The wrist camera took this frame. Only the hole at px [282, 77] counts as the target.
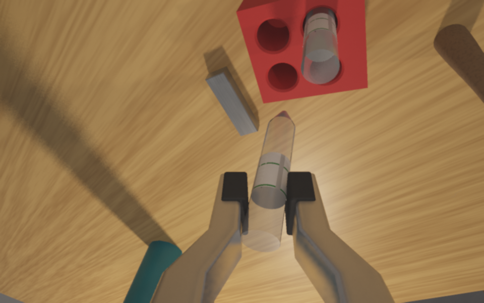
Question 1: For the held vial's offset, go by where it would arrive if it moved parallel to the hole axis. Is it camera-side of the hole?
No.

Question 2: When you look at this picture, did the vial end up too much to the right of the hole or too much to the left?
right

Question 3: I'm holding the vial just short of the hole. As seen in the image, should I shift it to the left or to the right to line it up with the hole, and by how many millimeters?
To the left, 4.4 mm
